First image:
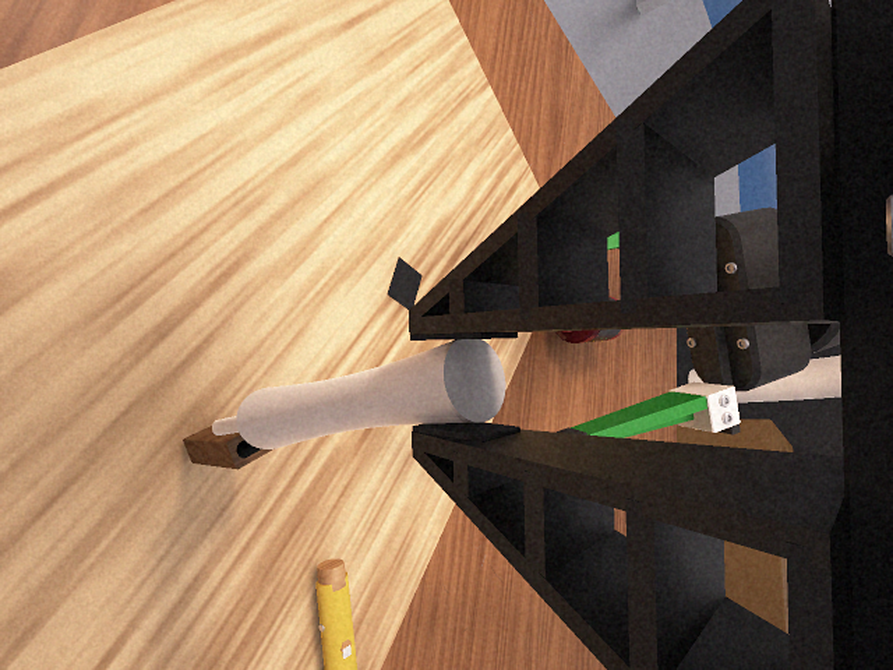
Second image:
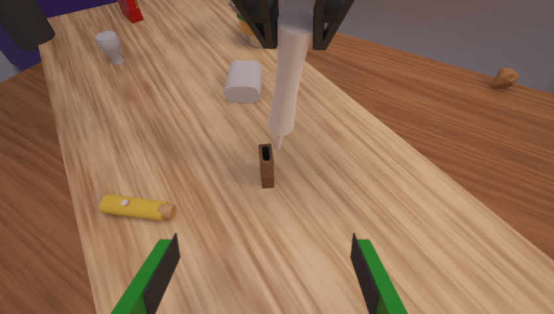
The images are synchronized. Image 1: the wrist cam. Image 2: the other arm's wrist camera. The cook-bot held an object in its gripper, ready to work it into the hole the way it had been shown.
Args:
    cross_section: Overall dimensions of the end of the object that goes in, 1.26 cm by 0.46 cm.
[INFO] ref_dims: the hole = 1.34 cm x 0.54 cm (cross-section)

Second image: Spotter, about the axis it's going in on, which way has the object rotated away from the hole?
Clockwise

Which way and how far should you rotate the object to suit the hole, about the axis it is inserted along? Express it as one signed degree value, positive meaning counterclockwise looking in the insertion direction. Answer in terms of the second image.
+18°

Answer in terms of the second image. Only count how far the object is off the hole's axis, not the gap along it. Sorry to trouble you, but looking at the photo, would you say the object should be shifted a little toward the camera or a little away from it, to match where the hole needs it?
toward

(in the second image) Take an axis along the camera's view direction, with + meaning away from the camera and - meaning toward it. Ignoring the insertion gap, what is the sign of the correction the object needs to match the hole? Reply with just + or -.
-

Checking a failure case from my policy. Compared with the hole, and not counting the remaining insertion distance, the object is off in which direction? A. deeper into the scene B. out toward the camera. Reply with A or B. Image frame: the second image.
A

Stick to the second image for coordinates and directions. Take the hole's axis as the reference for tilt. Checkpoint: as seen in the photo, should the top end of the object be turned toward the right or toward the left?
left

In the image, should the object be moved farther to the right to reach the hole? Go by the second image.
No

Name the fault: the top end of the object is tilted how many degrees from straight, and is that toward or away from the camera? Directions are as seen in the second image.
4 degrees toward the camera

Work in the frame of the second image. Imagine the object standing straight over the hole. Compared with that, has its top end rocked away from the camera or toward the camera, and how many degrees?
Toward the camera, 4 degrees.

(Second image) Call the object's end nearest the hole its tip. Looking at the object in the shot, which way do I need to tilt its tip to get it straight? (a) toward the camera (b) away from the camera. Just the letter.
a
